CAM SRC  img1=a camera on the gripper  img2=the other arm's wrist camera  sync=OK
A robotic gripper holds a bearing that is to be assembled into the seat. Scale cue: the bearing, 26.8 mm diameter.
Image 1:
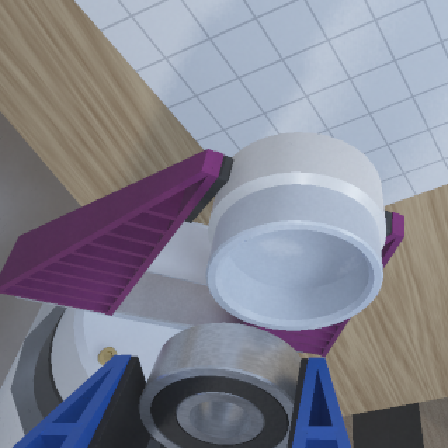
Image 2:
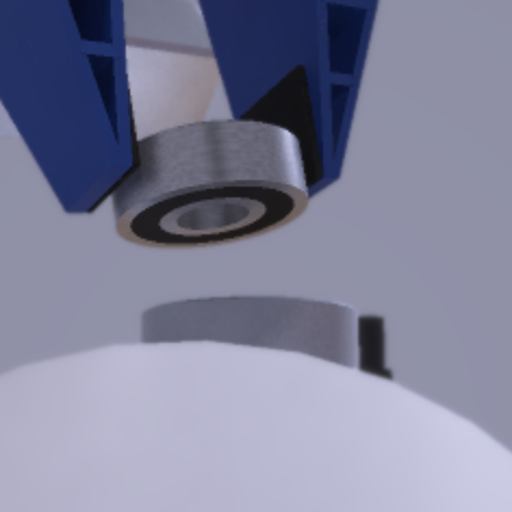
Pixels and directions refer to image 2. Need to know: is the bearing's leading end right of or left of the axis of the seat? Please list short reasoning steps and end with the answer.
Leading end at (212, 217), seat at (249, 313)
Gap along the axis ≈ 11.2 mm
Pushed straight in, it lands at (213, 298)
Its miss has a component of 35.4 px left
Scale that way ≈ 6.92 px/mm
Offset = 35.4 / 6.92 = 5.1 mm
=> Left
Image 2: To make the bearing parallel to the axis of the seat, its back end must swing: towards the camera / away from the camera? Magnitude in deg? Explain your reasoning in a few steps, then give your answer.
Leading end at (212, 217)
10 mm back along its center line: (202, 148)
If it were straight, that would be at (212, 145)
The difference has a component of 1.7 px away from the camera
At about 2.27 px/mm, that's 1.7 / 2.27 = 0.7 mm
Its back end leans asin(0.7 / 10) = 4° that way, so its leading end points towards the camera
=> Towards, 4°
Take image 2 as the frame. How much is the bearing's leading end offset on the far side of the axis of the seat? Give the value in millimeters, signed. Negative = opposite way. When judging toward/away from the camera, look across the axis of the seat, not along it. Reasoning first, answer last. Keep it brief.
Image 2: leading end at (212, 217), seat at (249, 313)
Image 1: leading end at (232, 374), seat at (296, 282)
Let g be the gap along the axis, d the offset away from image 2's camera, and s the offset to the right in image 2
s ≈ -5.1 mm
In image 2 it looks 13.2 mm out along the axis: 0.99 g - 0.15 d = 13.2
In image 1 it looks 15.7 mm out along the axis: 0.81 g - 0.54 d + 0.22 s = 15.7
Solving: g = 11.1 mm, d = -14.4 mm
=> -14.4
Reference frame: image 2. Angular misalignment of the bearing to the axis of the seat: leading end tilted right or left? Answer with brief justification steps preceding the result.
Leading end at (212, 217)
10 mm back along its center line: (202, 148)
If it were straight, that would be at (212, 145)
The difference has a component of 10.1 px left
At about 7.23 px/mm, that's 10.1 / 7.23 = 1.4 mm
Its back end leans asin(1.4 / 10) = 8° that way, so its leading end points right
=> Right
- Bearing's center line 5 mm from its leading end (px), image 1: (225, 401)
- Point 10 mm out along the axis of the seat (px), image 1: (292, 332)
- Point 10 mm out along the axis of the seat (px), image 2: (248, 248)
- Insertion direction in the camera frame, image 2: [0.01, 1.00, -0.04]
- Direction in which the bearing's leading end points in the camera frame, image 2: [0.16, 0.98, -0.11]
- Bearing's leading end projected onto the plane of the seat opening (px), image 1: (241, 316)
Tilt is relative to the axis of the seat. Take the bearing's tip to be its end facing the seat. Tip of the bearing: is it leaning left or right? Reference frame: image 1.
Right.
